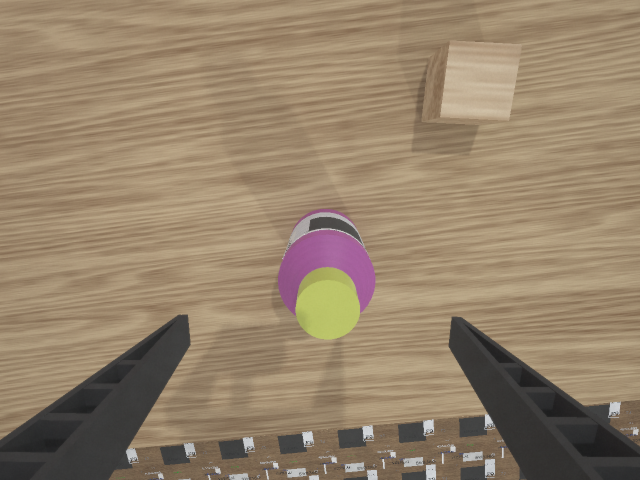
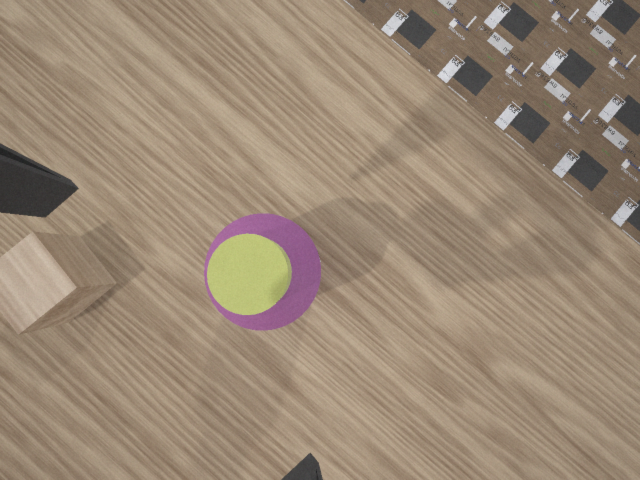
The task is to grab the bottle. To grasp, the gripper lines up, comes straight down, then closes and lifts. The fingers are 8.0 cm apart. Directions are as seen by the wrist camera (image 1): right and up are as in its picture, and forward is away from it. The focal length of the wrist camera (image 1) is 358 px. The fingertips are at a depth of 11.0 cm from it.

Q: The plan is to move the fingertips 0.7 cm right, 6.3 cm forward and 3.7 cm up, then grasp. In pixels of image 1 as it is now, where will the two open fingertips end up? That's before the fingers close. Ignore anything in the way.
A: (251, 221) and (416, 222)

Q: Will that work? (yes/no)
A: no

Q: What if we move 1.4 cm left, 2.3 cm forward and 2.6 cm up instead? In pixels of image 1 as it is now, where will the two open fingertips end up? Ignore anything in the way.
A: (174, 242) and (388, 244)
